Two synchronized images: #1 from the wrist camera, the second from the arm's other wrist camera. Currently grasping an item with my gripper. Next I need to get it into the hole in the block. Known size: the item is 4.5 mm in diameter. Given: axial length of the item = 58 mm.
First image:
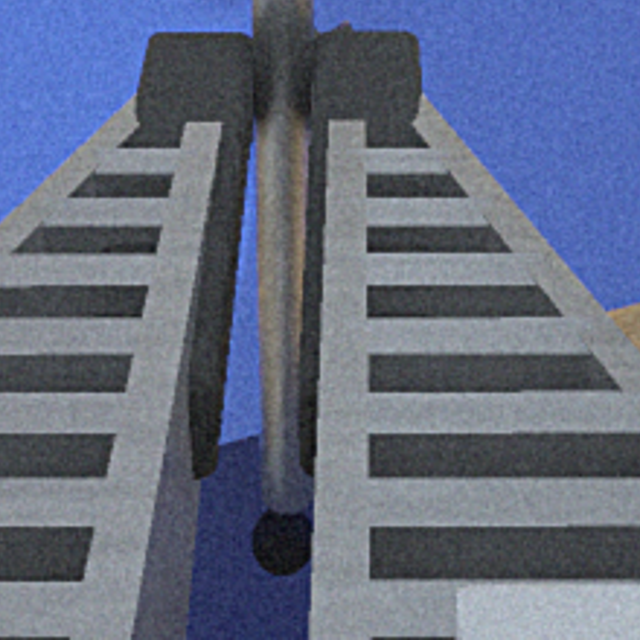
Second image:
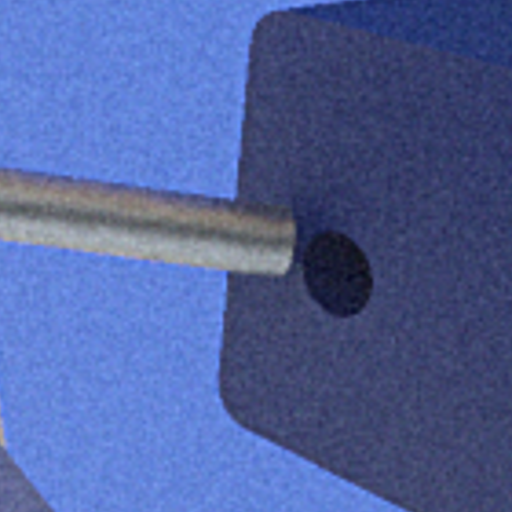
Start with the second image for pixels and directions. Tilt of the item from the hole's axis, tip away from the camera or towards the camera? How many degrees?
26 deg towards
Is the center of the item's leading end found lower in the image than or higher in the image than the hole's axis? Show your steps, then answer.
Tip at (281, 241), hole at (336, 274)
Gap along the axis ≈ 1.3 mm
Pushed straight in, it lands at (295, 238)
Its miss has a component of 44.8 px up in the image
Scale that way ≈ 16.6 px/mm
Offset = 44.8 / 16.6 = 2.7 mm
So: higher
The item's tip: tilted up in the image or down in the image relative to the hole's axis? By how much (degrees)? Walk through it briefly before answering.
Tip at (281, 241)
10 mm back along its center line: (122, 220)
If it were straight, that would be at (165, 270)
The difference has a component of 61.1 px up in the image
At about 16.89 px/mm, that's 61.1 / 16.89 = 3.6 mm
Its rear end leans asin(3.6 / 10) = 21° that way, so its tip points down in the image
So: 21 deg down
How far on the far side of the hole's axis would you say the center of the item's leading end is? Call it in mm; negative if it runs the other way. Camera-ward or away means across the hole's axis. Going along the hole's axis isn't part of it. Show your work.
Tip at (281, 241), hole at (336, 274)
Gap along the axis ≈ 1.3 mm
Pushed straight in, it lands at (295, 238)
Its miss has a component of 28.8 px away from the camera
Scale that way ≈ 12.47 px/mm
Offset = 28.8 / 12.47 = 2.3 mm
So: +2.3
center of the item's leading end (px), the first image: (287, 490)
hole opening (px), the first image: (283, 540)
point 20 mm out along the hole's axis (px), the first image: (284, 507)
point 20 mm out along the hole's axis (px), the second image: (93, 338)
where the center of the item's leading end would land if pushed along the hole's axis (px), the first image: (287, 492)
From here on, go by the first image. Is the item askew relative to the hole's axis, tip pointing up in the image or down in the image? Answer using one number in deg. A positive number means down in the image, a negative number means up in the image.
+33
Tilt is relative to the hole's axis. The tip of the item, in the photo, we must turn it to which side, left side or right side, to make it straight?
left
